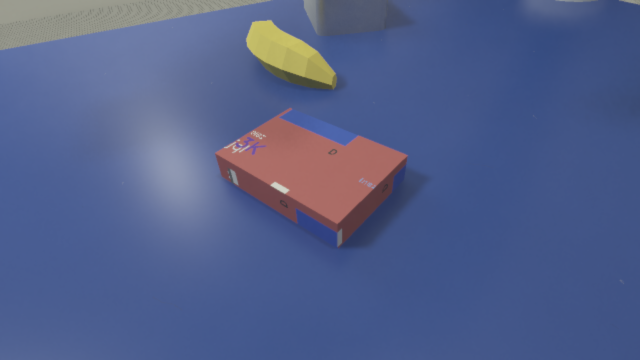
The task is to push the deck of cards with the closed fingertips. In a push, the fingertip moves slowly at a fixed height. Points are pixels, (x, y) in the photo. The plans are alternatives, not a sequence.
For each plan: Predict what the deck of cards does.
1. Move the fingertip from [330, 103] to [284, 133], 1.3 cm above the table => It slides, and turns counterclockwise by about 20° (seen from above).
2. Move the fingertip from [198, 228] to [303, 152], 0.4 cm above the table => It slides, and turns clockwise by about 40° (seen from above).
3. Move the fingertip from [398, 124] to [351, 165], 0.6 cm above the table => It slides, and turns clockwise by about 15° (seen from above).
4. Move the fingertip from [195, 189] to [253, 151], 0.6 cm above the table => It slides, and turns clockwise by about 20° (seen from above).
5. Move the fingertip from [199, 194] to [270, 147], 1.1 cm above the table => It slides, and turns clockwise by about 30° (seen from above).
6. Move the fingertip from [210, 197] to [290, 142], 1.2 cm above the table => It slides, and turns clockwise by about 35° (seen from above).
